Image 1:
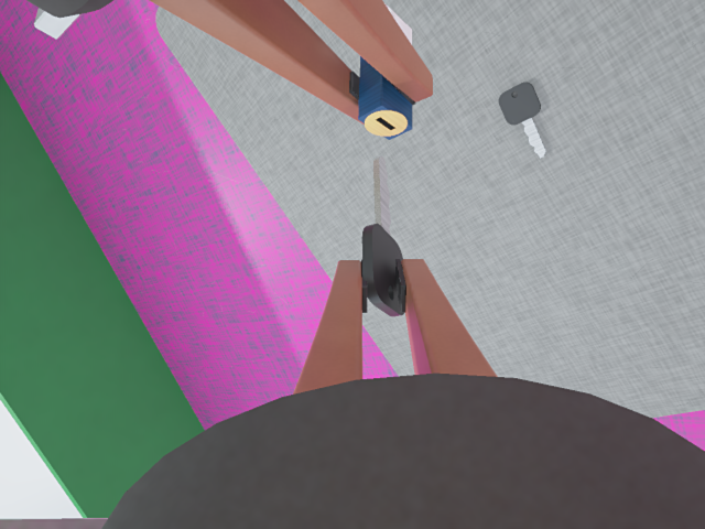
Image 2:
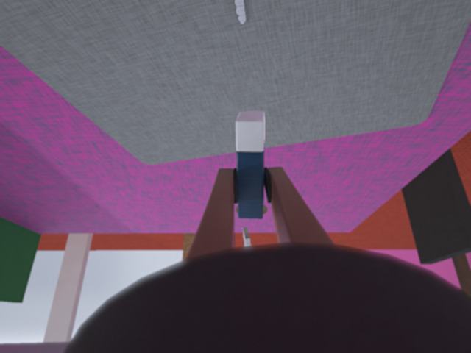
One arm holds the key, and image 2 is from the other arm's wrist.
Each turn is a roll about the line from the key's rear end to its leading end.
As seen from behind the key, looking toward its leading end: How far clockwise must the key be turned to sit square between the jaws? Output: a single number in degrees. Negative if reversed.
26
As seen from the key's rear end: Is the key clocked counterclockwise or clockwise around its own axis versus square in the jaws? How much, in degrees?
counterclockwise, 26°
